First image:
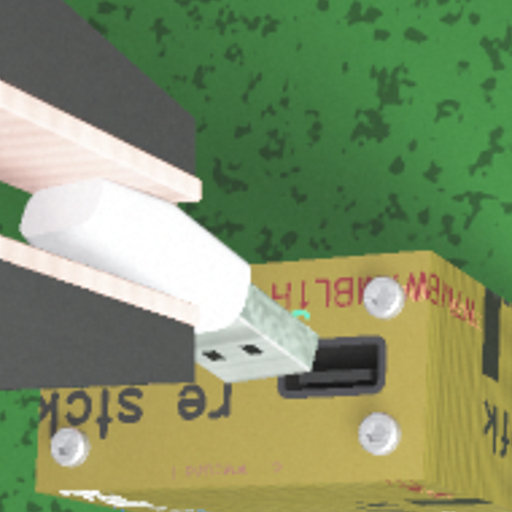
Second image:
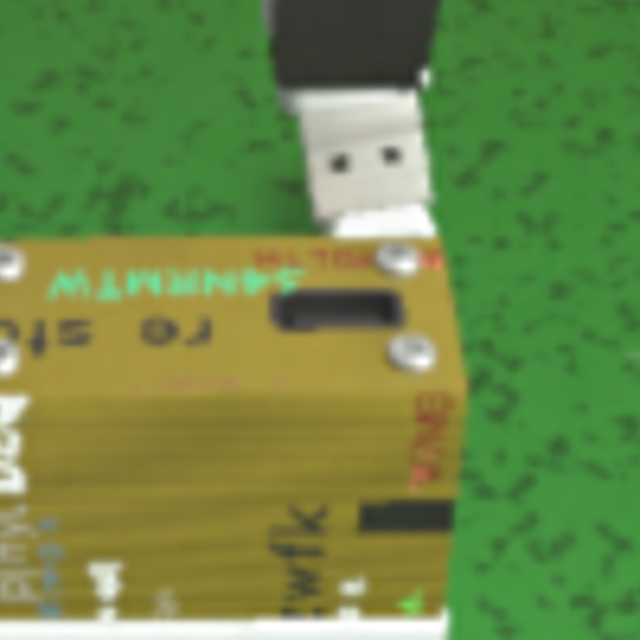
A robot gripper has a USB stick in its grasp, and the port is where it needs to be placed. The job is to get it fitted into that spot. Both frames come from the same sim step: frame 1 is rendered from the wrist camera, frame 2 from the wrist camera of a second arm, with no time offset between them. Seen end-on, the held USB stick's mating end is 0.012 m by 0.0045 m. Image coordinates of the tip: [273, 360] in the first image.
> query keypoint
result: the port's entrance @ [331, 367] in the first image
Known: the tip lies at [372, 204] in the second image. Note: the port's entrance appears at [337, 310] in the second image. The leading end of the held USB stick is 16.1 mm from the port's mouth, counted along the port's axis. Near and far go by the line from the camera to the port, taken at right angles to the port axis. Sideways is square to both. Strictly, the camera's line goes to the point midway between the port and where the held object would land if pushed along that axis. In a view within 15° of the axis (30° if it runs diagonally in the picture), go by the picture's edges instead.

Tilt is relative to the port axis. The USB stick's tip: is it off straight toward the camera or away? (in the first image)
Toward, by 16°.

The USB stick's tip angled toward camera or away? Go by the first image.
toward
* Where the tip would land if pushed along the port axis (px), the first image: [350, 392]
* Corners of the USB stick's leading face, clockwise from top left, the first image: [236, 348], [321, 335], [312, 372], [227, 384]
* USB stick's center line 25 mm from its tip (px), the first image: [95, 230]

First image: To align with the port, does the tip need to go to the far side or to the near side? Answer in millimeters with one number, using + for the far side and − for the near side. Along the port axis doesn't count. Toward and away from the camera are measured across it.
3.7
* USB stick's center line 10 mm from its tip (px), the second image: [357, 112]
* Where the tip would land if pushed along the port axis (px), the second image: [364, 328]

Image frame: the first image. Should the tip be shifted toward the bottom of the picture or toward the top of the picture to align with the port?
Up

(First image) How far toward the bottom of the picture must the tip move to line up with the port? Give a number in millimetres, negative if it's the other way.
-1.8
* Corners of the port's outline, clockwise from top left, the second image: [277, 295], [393, 294], [398, 324], [280, 325]
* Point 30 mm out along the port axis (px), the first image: [173, 298]
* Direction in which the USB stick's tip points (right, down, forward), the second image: [0.21, 0.89, 0.40]
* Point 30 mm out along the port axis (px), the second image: [349, 74]

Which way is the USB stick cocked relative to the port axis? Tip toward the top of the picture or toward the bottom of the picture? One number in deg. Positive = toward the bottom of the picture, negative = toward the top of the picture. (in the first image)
11

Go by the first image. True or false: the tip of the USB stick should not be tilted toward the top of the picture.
False
